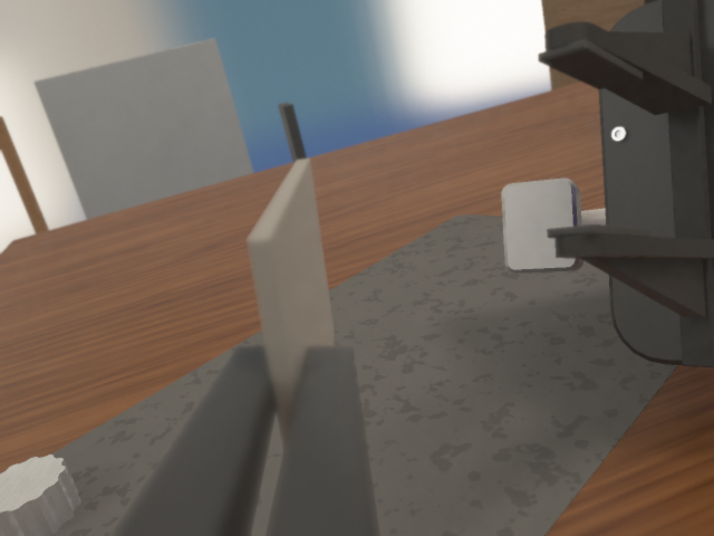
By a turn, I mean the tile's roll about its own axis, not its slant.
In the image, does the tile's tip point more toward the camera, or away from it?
Away

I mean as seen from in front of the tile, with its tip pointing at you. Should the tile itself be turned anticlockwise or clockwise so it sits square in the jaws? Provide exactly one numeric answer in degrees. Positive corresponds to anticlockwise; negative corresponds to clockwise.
6.8
